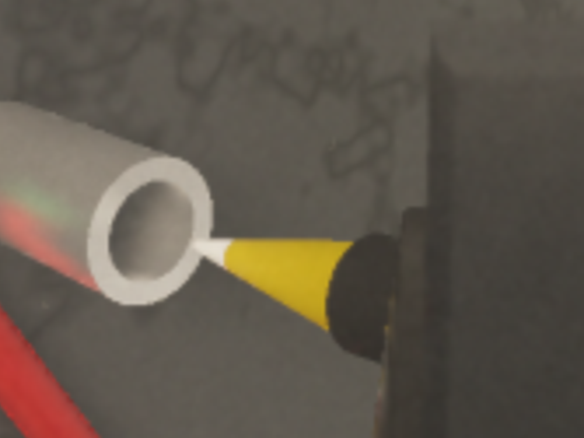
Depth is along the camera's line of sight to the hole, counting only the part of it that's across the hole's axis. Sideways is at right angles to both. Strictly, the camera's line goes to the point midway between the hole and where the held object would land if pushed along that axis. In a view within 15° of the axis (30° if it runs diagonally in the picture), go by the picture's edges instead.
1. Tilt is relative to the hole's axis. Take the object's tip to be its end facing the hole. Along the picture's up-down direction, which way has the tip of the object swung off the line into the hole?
Downward
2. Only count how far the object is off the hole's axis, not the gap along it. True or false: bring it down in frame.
True
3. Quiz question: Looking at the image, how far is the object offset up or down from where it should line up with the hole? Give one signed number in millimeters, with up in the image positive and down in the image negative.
+1 mm
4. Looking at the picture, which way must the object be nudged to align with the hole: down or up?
Down
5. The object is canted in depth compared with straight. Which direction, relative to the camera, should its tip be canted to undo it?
Toward the camera
